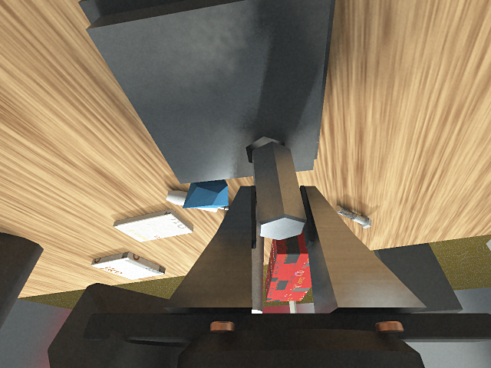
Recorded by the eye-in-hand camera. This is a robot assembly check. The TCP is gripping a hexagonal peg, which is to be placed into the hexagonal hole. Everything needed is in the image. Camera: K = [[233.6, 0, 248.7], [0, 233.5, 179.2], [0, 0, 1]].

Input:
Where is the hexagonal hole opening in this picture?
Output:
[265, 152]

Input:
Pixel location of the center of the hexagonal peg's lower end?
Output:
[270, 155]

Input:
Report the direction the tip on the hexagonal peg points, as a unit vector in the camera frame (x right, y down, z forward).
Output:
[-0.05, -0.78, 0.63]

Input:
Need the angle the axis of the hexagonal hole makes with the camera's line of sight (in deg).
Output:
44.9 degrees

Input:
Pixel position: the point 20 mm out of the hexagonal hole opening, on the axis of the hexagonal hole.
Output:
[268, 185]

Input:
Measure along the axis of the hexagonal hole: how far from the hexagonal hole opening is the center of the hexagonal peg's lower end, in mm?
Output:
4.3 mm

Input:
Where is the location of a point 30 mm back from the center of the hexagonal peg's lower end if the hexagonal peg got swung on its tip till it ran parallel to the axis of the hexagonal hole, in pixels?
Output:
[276, 210]

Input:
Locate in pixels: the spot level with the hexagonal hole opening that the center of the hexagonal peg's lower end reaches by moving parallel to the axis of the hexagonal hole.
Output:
[269, 149]

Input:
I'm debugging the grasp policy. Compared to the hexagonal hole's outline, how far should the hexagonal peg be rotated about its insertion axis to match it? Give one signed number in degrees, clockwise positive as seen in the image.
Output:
-8.3°

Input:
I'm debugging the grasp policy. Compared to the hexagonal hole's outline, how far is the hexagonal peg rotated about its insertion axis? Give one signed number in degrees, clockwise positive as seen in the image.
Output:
8.3°

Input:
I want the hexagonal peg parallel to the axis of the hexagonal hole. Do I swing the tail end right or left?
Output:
Left

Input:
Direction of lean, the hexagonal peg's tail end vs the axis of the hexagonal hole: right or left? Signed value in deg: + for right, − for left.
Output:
2.0

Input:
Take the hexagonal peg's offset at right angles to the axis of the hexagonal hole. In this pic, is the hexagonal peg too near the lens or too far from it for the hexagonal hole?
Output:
Too near

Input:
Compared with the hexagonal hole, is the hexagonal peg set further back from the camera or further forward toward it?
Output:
Further forward
